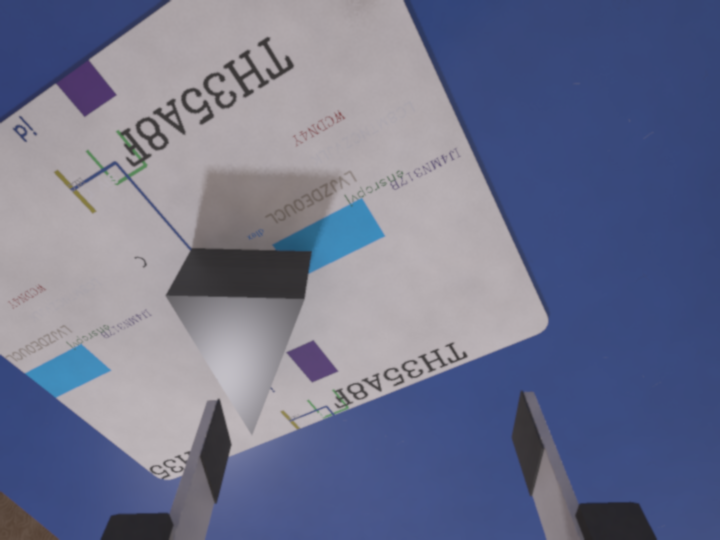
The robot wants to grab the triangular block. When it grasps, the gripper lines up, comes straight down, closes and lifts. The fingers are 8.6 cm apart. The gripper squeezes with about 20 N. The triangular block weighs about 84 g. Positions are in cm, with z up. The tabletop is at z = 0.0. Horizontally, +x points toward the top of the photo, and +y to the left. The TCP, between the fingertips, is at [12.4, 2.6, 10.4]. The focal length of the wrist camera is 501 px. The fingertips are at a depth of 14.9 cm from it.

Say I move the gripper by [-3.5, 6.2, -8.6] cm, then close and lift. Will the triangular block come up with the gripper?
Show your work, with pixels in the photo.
Open fingertips: [146, 330] and [324, 325]
Their height above the table: 1.8 cm
Way in: clear.
The fingers overlap it by 2.1 cm from their tips.
Width at the pads: 4.0 cm
Once gripped, the pads press on it about 20° from head-on.
Weight: about 84 g
Center of mass: [249, 322], 0.4 cm horizontally from the middle of where it's gripped
The pads can hold that.
Answer: Yes

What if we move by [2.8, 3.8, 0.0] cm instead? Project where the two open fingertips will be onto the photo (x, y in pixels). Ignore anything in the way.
[71, 352] and [392, 343]

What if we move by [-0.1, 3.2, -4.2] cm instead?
[165, 333] and [398, 327]

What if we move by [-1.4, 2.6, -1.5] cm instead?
[164, 415] and [418, 408]

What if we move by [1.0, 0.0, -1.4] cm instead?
[231, 364] and [508, 357]

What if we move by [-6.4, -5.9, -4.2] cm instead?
[402, 444] and [599, 439]

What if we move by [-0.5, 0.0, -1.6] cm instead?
[239, 394] and [499, 387]
